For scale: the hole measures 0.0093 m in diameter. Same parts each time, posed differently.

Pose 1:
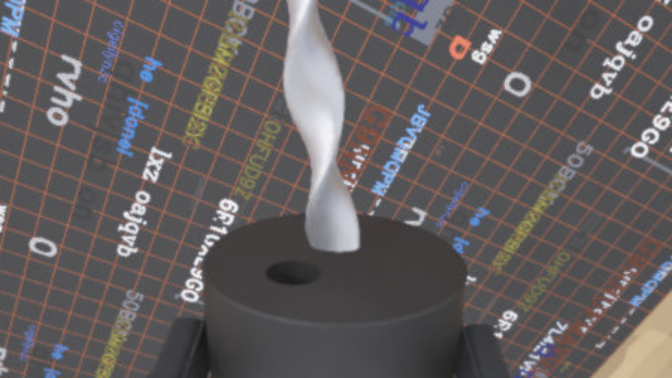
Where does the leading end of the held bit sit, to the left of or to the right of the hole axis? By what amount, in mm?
Right, 6.8 mm

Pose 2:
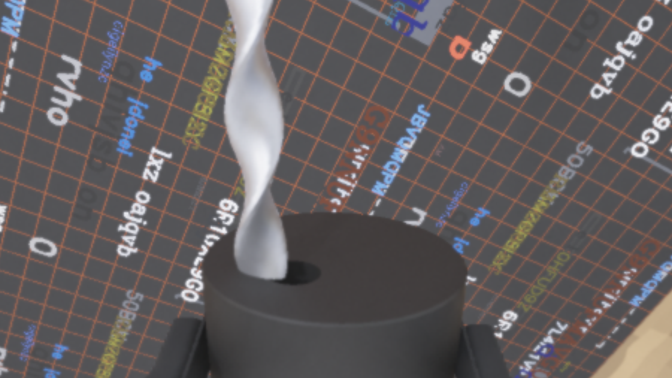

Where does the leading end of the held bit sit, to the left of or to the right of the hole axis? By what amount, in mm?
Left, 5.2 mm

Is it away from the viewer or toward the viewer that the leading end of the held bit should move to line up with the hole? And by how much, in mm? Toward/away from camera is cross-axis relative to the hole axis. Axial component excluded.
0.0 mm

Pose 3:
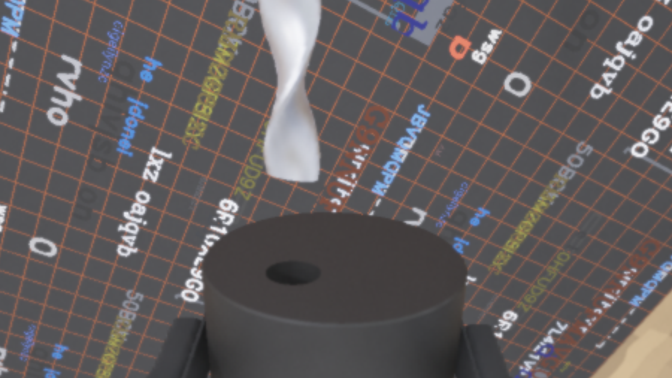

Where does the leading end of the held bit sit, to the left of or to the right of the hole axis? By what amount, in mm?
0.0 mm

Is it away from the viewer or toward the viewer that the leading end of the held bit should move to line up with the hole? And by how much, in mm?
0.0 mm
